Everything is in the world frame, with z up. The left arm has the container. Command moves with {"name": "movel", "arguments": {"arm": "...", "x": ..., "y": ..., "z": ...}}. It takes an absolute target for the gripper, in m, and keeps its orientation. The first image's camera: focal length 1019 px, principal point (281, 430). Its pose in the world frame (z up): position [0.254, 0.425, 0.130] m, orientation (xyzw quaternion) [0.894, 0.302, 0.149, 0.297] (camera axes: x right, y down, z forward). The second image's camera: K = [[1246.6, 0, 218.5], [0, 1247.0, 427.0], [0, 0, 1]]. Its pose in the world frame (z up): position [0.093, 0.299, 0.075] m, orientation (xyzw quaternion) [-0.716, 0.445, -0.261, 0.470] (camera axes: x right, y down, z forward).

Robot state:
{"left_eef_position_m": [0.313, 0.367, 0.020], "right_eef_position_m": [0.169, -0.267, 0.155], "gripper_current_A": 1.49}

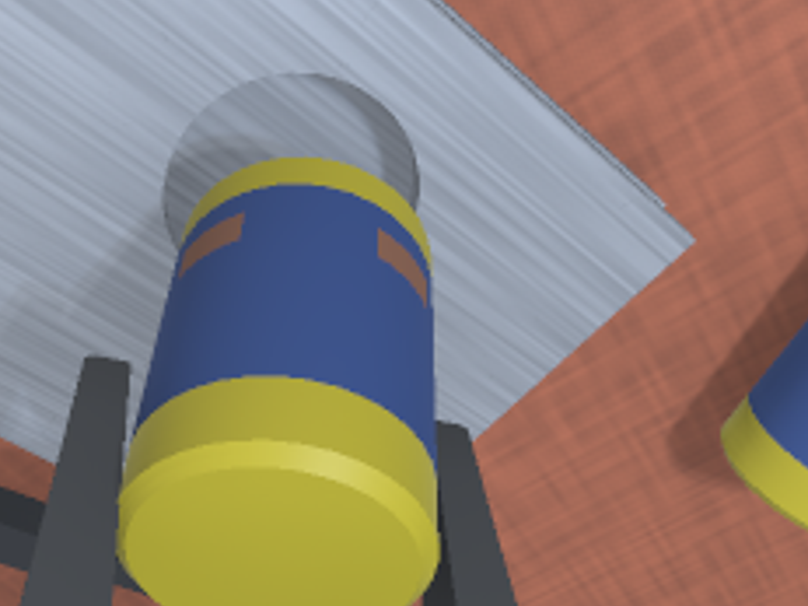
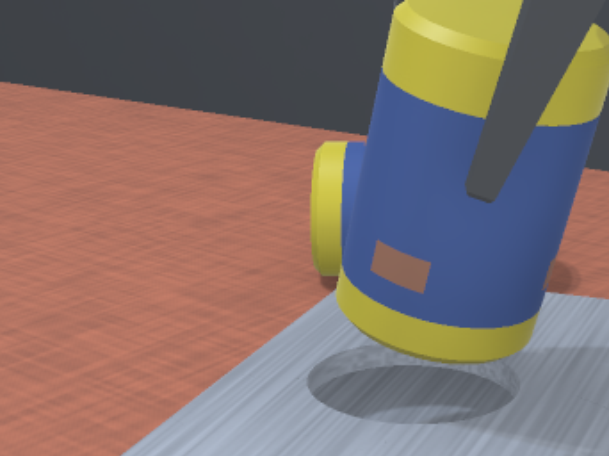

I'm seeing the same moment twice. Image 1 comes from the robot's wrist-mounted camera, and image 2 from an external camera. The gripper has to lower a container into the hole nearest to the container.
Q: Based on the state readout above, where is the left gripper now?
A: [0.313, 0.367, 0.020]
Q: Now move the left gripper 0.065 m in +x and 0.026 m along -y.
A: {"name": "movel", "arguments": {"arm": "left", "x": 0.378, "y": 0.341, "z": 0.020}}
